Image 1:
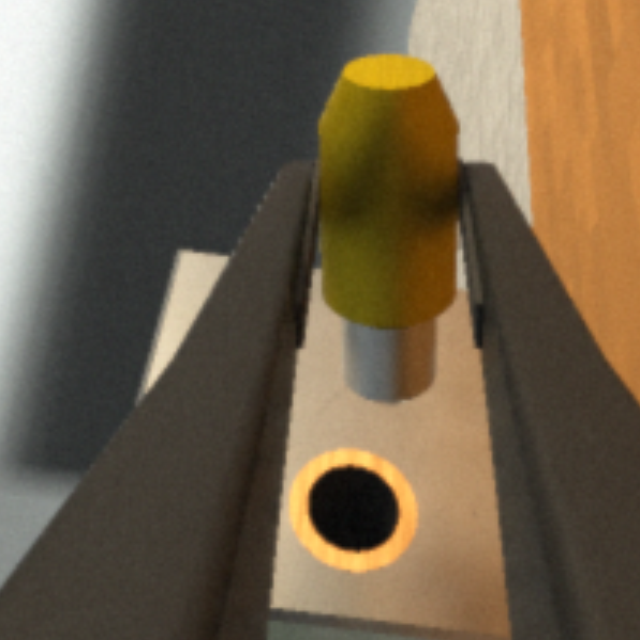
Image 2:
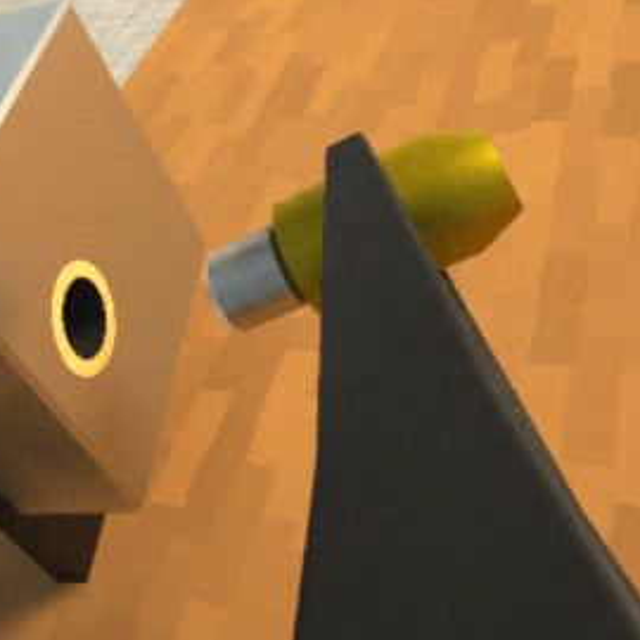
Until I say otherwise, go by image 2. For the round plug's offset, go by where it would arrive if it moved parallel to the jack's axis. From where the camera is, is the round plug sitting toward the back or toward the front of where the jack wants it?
back
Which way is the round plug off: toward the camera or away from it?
Away from the camera, 2.5 mm.
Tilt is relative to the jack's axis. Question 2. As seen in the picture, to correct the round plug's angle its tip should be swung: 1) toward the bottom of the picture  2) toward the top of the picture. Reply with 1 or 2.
2
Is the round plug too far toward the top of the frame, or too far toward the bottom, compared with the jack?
Too far toward the top
